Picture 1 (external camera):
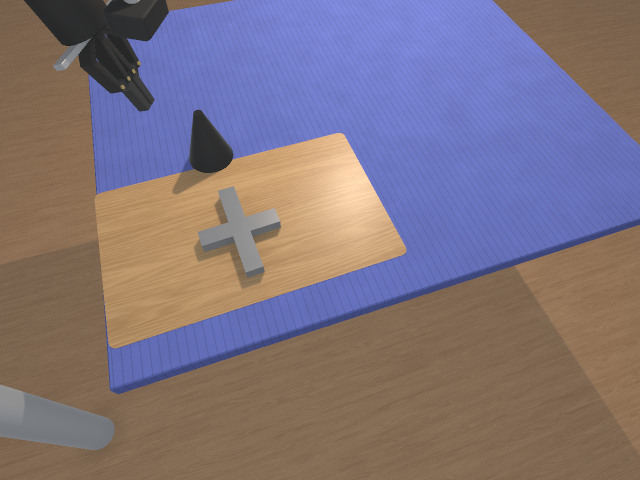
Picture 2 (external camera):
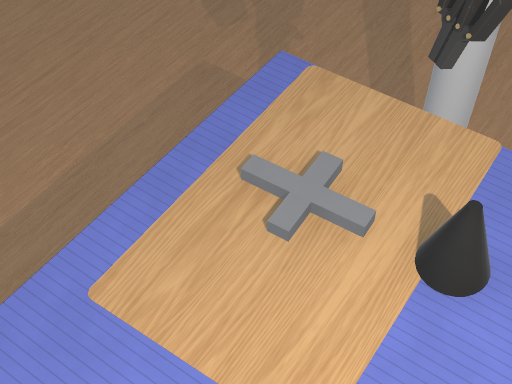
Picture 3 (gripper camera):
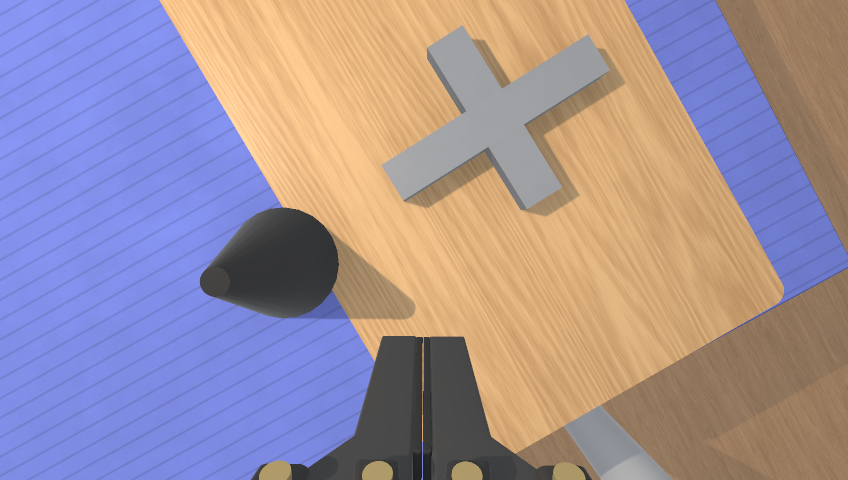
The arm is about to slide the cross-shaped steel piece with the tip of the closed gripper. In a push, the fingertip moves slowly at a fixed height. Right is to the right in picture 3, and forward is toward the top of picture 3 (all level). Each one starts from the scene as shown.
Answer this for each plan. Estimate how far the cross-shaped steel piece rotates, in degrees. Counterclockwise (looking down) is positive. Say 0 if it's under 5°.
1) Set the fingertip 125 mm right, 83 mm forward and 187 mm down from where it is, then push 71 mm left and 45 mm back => -34
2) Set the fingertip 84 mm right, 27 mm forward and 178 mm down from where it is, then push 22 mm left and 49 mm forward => 0
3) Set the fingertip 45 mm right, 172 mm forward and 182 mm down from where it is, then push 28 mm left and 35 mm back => 24
